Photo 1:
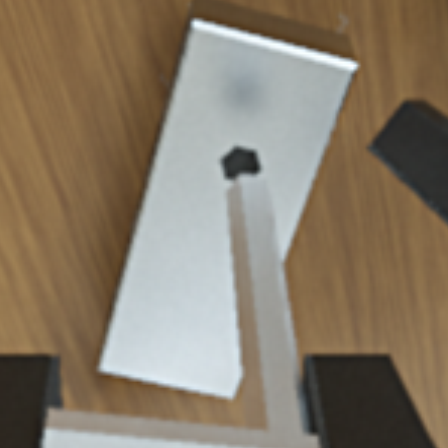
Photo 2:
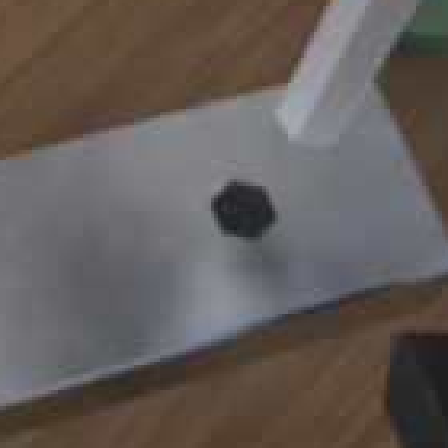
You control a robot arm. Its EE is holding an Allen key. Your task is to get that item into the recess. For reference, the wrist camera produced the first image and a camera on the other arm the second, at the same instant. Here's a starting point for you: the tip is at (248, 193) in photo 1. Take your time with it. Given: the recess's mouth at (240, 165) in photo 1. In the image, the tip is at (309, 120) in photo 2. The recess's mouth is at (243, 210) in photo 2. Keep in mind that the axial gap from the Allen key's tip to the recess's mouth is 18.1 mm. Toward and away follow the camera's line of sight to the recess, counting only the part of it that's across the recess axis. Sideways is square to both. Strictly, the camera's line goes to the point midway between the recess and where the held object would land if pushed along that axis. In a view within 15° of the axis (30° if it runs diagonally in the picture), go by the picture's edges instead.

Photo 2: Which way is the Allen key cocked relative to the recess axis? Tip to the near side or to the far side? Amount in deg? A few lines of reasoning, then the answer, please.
Tip at (309, 120)
10 mm back along its center line: (338, 67)
If it were straight, that would be at (329, 70)
The difference has a component of 6.1 px to the far side
At about 8.39 px/mm, that's 6.1 / 8.39 = 0.7 mm
Its rear end leans asin(0.7 / 10) = 4° that way, so its tip points to the near side
Final answer: 4° to the near side

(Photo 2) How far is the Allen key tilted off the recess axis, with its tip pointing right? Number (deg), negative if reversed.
-4

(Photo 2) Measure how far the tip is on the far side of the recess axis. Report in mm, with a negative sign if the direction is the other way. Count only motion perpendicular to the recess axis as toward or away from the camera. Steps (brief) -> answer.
Photo 2: tip at (309, 120), recess at (243, 210)
Photo 1: tip at (248, 193), recess at (240, 165)
Let g be the gap along the axis, d the offset away from photo 2's camera, and s the offset to the right in photo 2
s ≈ 3.0 mm
In photo 2 it looks 11.2 mm out along the axis: 0.46 g + 0.89 d - 0.02 s = 11.2
In photo 1 it looks 4.6 mm out along the axis: 0.47 g - 0.77 d - 0.43 s = 4.6
Solving: g = 18.0 mm, d = 3.3 mm
Final answer: +3.3

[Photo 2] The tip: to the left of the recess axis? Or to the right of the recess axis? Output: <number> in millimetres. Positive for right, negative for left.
+3.0

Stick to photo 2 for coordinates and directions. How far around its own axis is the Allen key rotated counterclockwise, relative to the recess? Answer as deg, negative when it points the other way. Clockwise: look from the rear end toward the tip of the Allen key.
+7

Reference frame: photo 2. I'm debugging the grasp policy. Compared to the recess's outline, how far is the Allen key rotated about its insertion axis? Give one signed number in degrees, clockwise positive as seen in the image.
-7°
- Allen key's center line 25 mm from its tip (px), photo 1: (257, 263)
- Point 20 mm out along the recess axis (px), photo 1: (244, 222)
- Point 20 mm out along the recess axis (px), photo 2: (275, 125)
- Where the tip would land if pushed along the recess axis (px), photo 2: (277, 196)
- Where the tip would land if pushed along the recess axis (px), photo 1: (245, 142)

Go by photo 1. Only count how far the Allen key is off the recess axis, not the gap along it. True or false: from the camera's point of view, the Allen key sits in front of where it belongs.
True

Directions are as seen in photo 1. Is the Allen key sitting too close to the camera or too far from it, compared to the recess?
Too close

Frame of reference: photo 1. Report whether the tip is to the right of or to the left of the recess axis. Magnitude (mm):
1.0 mm right

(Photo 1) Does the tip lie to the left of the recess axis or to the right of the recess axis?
Right
